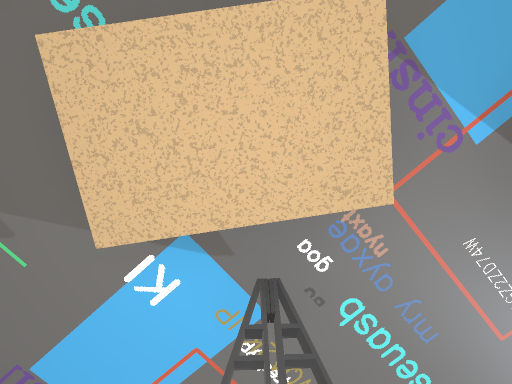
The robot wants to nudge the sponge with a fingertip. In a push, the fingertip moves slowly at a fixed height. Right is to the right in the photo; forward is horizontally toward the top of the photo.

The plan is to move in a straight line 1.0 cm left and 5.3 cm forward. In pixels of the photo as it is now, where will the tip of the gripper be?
(244, 167)

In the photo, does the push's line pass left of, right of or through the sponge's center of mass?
Through it

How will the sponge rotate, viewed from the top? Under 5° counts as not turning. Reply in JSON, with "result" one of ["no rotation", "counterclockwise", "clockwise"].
{"result": "no rotation"}

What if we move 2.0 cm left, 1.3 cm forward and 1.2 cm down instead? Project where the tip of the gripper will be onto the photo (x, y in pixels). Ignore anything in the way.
(226, 247)

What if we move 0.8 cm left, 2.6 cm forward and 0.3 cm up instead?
(251, 231)

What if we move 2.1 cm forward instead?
(268, 241)

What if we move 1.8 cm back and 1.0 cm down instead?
(266, 305)

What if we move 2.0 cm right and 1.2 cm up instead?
(318, 299)

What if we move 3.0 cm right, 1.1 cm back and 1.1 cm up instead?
(339, 319)
